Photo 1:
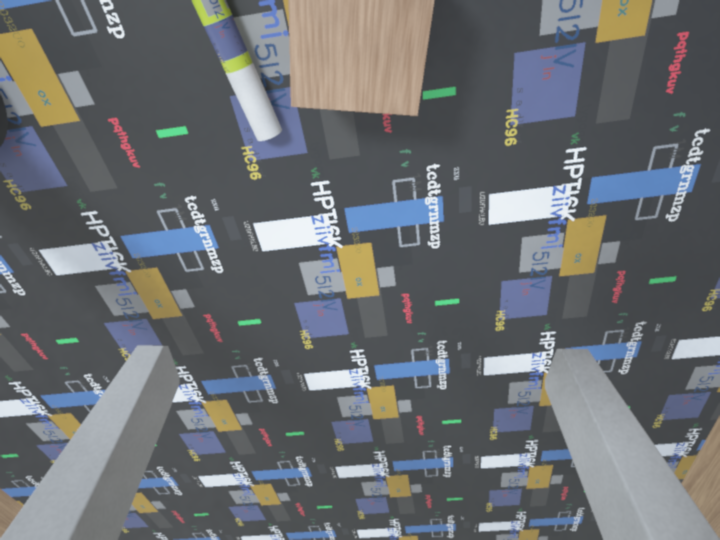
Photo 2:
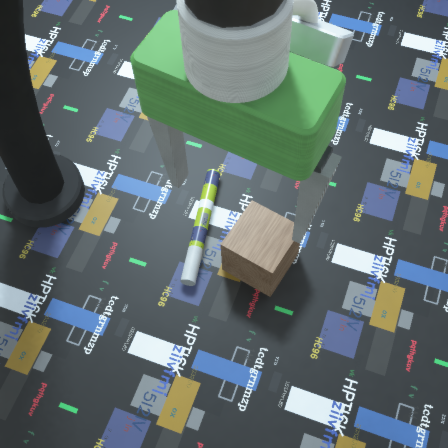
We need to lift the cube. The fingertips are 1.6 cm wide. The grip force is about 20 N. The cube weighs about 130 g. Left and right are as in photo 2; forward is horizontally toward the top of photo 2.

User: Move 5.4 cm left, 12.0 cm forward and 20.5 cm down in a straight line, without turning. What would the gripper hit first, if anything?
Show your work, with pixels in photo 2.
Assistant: Path of the gripper's tip: (238, 206) to (192, 207)
Height above the table: 19.7 cm to -0.9 cm
After 16.3 cm, a finger hits the cube at (248, 233).
Answer: The cube
